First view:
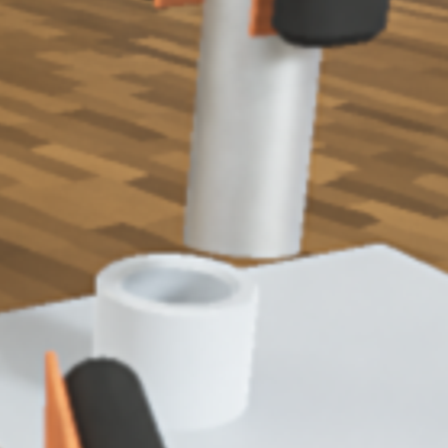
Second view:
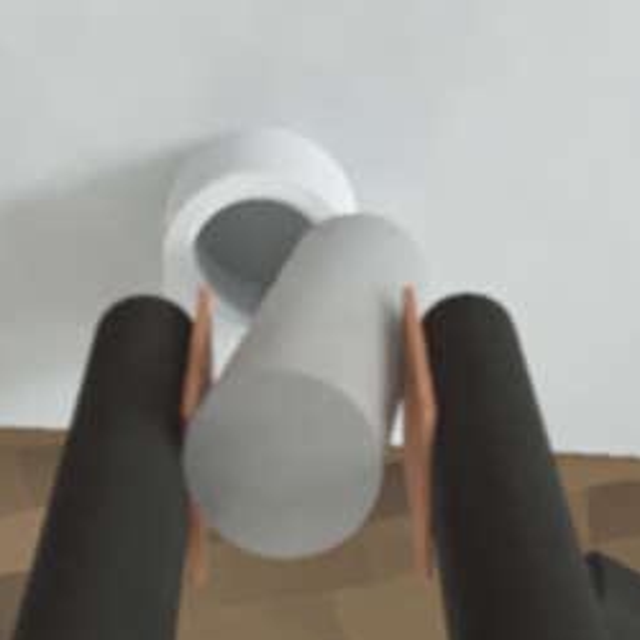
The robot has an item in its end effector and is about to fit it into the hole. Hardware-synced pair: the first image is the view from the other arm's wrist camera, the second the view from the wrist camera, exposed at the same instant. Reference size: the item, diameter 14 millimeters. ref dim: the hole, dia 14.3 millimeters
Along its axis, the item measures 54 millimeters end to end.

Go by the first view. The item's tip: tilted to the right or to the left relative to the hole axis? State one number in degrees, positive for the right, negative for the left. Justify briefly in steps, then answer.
Tip at (240, 246)
20 mm back along its center line: (257, 76)
If it were straight, that would be at (257, 80)
The difference has a component of 0.5 px to the right
At about 8.68 px/mm, that's 0.5 / 8.68 = 0.1 mm
Its rear end leans asin(0.1 / 20) = 0° that way
Answer: 0
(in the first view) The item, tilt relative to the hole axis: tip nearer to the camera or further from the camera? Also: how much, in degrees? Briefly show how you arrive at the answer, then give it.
If it were straight, the item would be seen about 71° from end-on
It's seen about 81° from end-on
Its rear end leans 81 - 71 = 10° further from the camera, so its tip points nearer to the camera
Answer: nearer, 10°
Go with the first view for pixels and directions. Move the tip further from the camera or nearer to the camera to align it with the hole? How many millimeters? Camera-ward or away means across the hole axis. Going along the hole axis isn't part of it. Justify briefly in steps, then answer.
The first view: tip at (240, 246), hole at (177, 281)
The second view: tip at (358, 281), hole at (259, 267)
Let g be the gap along the axis, d the offset away from the first view's camera, and s the offset to the right in the first view
s ≈ 7.4 mm
In the first view it looks 4.8 mm out along the axis: 0.94 g + 0.35 d - 0.01 s = 4.8
In the second view it looks 9.7 mm across the axis (right is positive): -0.8 d + 0.6 s = 9.7
Solving: g = 7.6 mm, d = -6.6 mm
Answer: further, 6.6 mm
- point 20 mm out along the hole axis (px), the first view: (190, 126)
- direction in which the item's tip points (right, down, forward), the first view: [-0.06, 0.95, 0.31]
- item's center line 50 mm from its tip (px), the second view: (290, 444)
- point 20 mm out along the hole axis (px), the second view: (255, 341)
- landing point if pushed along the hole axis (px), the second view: (355, 255)
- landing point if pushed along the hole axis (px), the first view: (234, 305)
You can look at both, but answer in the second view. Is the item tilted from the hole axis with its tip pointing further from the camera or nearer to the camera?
further
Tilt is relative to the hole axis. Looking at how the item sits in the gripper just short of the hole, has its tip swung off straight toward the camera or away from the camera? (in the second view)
Its tip has swung 7° away from the camera.
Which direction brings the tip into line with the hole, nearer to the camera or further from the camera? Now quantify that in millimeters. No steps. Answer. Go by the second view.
further, 1.2 mm
